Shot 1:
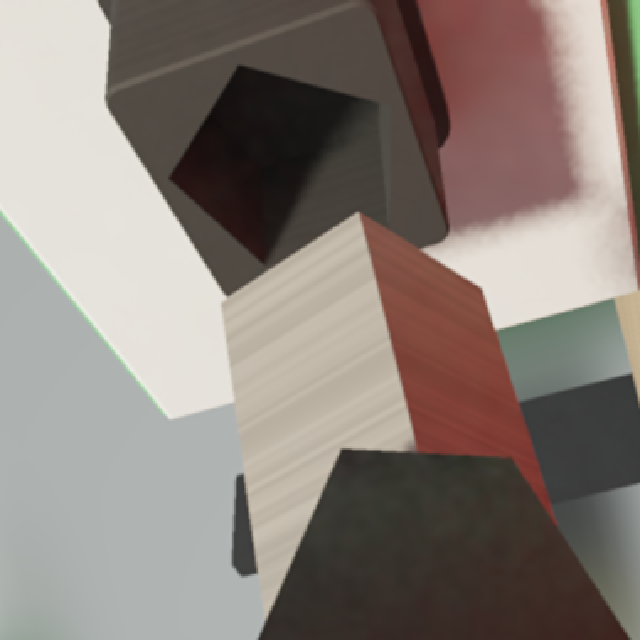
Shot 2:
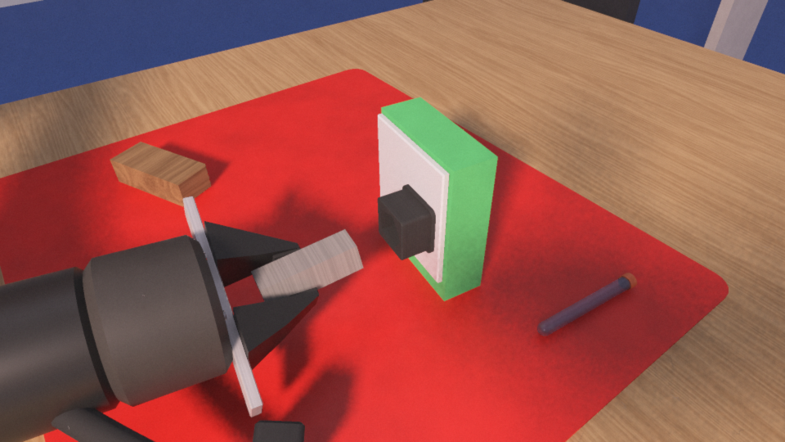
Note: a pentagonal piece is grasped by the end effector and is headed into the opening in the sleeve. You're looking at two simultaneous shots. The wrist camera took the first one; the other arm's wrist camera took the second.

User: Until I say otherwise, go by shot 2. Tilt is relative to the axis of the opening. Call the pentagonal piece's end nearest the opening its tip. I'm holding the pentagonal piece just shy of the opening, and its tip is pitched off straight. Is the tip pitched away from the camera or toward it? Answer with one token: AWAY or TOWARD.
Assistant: TOWARD
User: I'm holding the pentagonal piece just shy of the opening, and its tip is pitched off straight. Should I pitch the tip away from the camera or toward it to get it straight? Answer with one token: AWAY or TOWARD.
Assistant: AWAY
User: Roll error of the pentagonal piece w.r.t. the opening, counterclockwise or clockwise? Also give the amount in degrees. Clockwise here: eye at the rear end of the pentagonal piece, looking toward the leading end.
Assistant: Clockwise, 22°
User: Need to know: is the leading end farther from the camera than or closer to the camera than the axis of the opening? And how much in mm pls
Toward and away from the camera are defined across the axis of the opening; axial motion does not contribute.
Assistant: Farther, 3.9 mm
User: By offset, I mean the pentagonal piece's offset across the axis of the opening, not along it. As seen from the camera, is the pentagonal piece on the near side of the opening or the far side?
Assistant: far
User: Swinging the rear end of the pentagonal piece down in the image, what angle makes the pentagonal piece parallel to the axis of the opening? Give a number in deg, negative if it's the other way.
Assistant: -5
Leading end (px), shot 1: [352, 327]
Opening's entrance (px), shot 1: [291, 174]
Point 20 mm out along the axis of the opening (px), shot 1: [297, 307]
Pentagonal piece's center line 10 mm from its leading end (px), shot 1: [369, 403]
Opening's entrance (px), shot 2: [389, 229]
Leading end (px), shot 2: [353, 249]
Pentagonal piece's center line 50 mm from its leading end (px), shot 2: [274, 285]
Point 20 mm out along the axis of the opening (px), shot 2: [359, 239]
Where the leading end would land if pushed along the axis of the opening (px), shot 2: [389, 236]
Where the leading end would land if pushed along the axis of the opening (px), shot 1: [339, 158]
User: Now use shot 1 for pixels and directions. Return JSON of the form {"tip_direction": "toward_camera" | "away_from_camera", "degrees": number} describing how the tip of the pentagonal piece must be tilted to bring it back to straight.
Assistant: {"tip_direction": "toward_camera", "degrees": 2}
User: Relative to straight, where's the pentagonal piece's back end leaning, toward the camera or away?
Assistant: It's leaning toward the camera.
